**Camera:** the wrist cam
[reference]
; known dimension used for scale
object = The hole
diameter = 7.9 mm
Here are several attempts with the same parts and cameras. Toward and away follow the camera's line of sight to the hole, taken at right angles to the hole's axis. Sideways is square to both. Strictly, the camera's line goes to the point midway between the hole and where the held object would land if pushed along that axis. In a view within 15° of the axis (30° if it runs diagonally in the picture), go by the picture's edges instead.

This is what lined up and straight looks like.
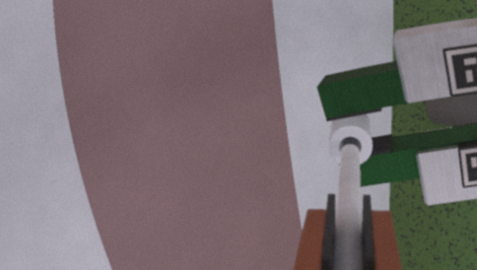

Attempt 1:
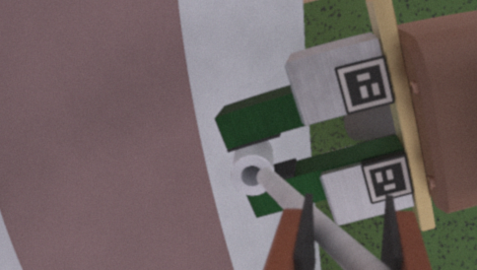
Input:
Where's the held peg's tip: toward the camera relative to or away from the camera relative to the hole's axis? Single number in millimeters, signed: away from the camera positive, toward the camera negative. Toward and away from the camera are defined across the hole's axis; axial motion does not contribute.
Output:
-1.9
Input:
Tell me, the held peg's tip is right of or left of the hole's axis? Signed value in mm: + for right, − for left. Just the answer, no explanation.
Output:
4.6
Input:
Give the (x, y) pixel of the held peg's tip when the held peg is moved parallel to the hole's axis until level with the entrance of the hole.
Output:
x=265, y=171
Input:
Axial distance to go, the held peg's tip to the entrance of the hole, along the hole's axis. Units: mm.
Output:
4.3 mm

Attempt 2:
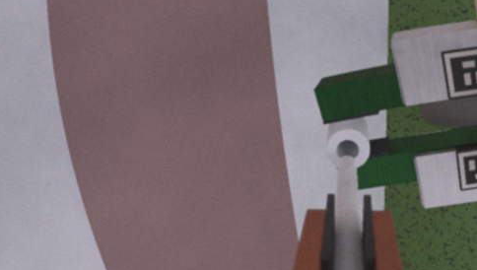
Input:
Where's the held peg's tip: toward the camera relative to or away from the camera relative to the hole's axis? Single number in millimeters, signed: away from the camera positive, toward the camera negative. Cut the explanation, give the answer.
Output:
3.5
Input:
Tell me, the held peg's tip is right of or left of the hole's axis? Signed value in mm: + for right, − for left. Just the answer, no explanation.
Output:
-0.2
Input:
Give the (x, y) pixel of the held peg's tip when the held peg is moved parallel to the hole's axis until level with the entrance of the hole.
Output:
x=347, y=159
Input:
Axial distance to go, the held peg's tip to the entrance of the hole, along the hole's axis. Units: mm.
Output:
3.6 mm

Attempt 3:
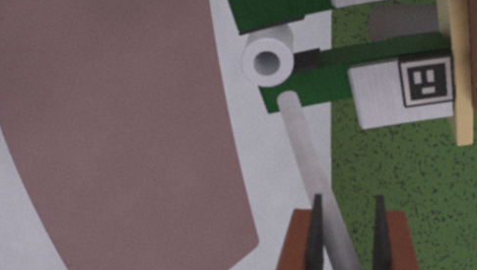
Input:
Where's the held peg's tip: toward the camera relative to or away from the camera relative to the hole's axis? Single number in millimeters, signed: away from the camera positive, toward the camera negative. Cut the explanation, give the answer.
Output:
10.4
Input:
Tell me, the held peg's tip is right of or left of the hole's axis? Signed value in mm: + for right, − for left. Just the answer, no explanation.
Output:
6.9
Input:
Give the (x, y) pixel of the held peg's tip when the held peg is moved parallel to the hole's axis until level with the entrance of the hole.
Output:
x=287, y=96
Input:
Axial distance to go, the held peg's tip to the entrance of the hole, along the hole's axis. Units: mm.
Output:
1.3 mm

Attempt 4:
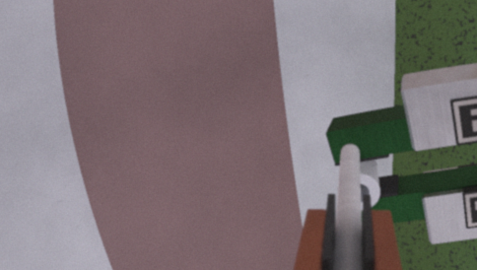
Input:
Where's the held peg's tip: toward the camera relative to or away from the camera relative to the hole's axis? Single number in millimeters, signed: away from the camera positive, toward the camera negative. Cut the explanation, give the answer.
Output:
-16.3
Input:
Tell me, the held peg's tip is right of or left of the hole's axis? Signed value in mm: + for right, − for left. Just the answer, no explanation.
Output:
-3.0
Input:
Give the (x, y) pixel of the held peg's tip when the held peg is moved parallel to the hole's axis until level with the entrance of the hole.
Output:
x=350, y=151
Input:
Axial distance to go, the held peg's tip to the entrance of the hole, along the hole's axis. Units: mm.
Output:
0.7 mm

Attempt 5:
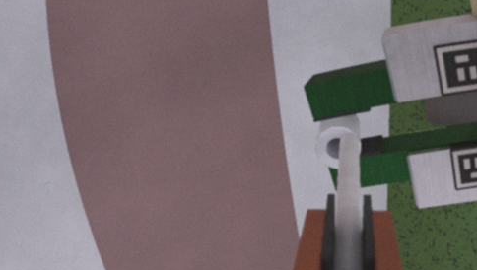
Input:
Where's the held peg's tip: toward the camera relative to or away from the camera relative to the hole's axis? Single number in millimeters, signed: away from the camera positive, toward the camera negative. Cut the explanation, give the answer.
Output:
-3.1
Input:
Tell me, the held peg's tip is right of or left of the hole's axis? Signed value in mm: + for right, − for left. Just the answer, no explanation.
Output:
3.7
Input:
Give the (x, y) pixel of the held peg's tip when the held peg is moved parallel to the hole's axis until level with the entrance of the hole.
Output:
x=349, y=140
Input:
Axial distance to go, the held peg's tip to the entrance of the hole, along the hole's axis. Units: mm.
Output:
0.4 mm

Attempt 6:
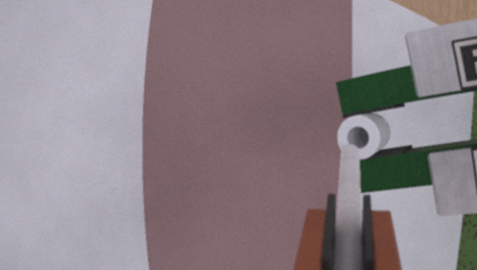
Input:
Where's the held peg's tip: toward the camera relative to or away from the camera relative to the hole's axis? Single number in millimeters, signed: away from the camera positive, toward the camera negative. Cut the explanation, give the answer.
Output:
3.3
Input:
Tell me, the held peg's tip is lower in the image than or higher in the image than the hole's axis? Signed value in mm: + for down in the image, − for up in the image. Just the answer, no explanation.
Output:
3.5
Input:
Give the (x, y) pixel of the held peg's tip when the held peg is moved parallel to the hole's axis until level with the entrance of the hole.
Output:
x=353, y=150
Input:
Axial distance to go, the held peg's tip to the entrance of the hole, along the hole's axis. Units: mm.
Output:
4.8 mm

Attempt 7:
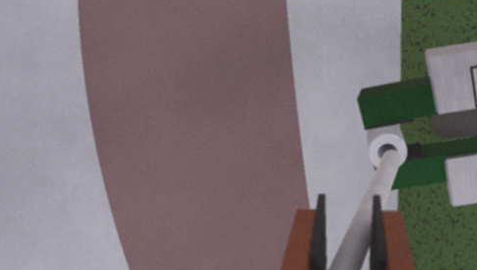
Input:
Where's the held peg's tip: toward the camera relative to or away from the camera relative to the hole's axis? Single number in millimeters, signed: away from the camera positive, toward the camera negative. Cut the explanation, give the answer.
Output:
-5.9
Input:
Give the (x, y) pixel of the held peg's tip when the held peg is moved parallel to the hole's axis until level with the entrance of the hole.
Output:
x=387, y=138
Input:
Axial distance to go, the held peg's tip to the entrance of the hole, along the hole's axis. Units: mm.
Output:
19.6 mm
